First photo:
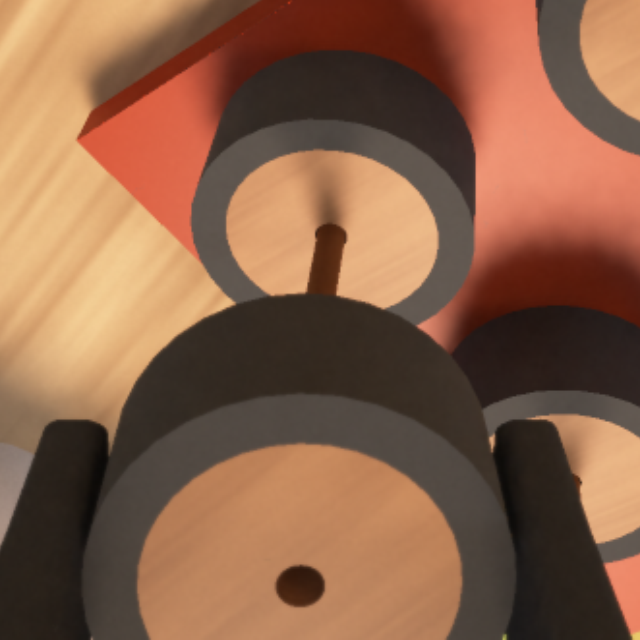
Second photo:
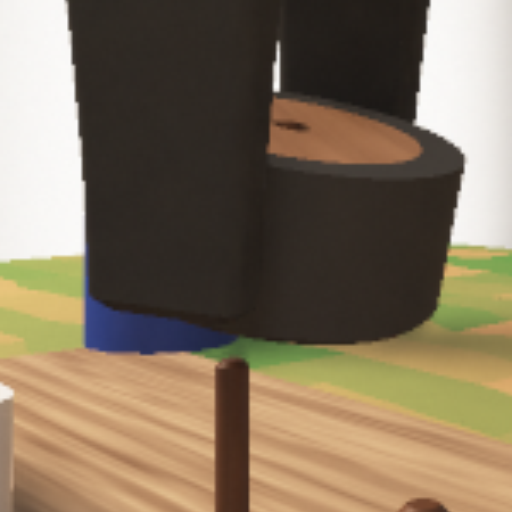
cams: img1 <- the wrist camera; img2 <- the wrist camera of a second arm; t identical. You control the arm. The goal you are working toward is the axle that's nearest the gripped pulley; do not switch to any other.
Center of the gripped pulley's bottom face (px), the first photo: (302, 458)
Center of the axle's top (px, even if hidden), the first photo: (299, 414)
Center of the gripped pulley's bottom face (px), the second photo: (266, 274)
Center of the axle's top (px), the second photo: (232, 359)
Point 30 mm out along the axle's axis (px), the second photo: (232, 121)
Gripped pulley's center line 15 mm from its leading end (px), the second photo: (287, 158)
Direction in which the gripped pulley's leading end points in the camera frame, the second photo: [-0.18, 0.98, 0.10]
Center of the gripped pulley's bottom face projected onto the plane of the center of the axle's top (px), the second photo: (266, 364)
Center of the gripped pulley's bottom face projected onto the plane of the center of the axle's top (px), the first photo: (314, 383)
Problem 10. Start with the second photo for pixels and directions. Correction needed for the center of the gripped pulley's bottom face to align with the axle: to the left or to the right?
Left
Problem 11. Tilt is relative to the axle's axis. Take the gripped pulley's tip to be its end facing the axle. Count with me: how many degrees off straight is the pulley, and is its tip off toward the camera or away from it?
13.0 degrees, away from the camera.
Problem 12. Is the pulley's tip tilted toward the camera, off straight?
No.
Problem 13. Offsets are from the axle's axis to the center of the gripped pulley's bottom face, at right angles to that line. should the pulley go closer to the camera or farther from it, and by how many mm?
farther from the camera, 4.1 mm
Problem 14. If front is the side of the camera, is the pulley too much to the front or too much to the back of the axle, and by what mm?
Too much to the front, 4.1 mm.
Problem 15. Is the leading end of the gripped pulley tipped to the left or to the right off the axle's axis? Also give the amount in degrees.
Left, 9.7 deg
